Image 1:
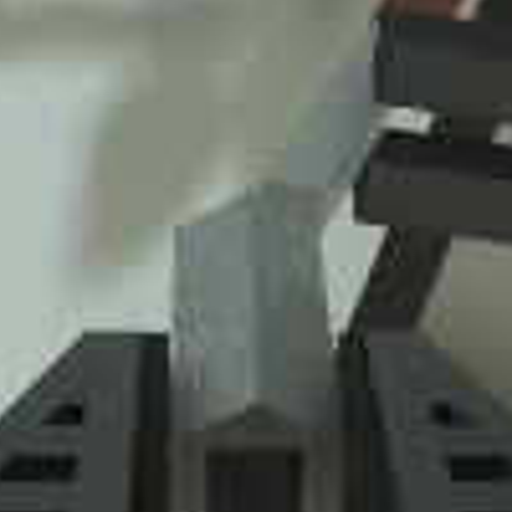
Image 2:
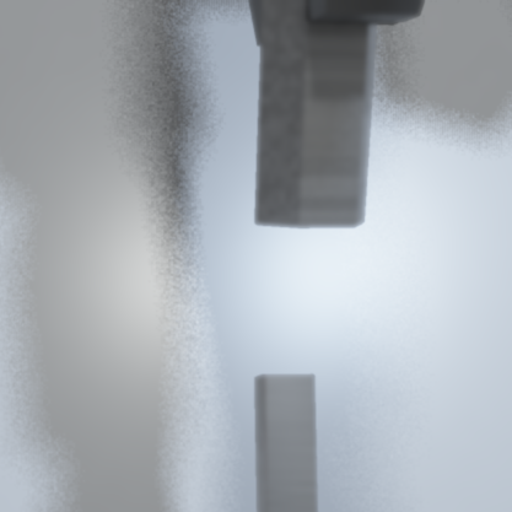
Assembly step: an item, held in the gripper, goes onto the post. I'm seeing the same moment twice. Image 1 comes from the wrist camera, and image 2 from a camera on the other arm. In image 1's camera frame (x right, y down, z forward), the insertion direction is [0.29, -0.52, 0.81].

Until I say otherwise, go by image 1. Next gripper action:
Swing the item's back end 17 degrees left, pivoting on its leading end. Roll it 7 degrees clockwise, as seen from its back end. Shift the item 1 mm left and 3 mm down in the image. Then slide it straight on.

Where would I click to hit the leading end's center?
[246, 264]

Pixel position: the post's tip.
[288, 213]

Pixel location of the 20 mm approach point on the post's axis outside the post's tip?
[231, 304]

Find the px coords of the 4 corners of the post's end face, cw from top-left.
[262, 177], [325, 192], [315, 250], [253, 234]

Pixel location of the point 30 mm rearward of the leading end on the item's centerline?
[254, 459]

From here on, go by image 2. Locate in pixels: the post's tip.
[283, 375]

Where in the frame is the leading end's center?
[309, 224]

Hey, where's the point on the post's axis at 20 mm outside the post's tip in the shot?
[280, 216]

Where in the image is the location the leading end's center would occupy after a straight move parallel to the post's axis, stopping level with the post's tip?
[313, 375]

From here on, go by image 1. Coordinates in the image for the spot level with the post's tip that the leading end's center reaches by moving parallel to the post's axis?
[298, 182]

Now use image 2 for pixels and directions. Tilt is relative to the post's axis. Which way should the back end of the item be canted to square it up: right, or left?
It should be canted left.

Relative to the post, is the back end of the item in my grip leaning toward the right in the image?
Yes
